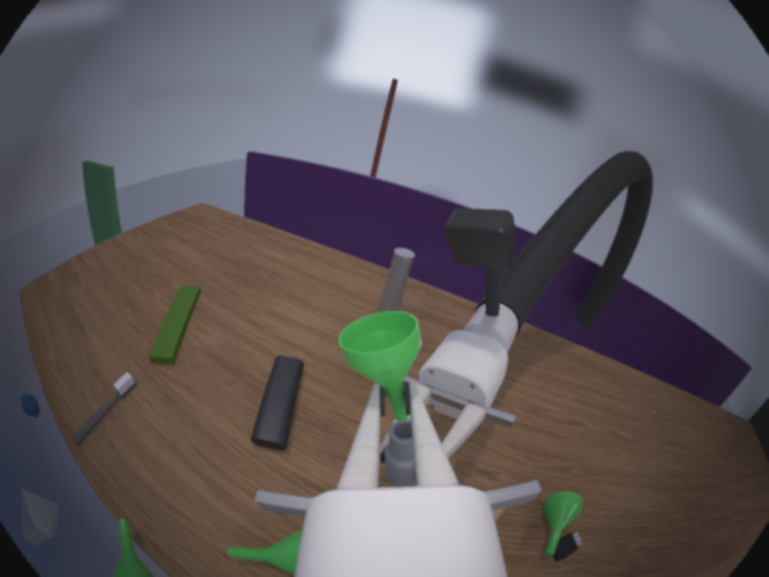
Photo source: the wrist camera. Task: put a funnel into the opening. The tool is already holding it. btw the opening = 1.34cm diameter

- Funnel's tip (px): [401, 416]
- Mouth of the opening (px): [404, 430]
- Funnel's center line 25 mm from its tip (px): [392, 384]
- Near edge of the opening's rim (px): [405, 439]
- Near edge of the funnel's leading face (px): [401, 421]
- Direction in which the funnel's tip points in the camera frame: [0.22, 0.92, 0.33]
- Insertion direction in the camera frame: [0.05, 0.94, 0.35]
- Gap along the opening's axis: 10 mm
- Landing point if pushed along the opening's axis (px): [401, 427]
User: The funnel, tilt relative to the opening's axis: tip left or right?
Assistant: Right
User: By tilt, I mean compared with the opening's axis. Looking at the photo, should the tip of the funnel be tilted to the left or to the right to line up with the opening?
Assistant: To the left.
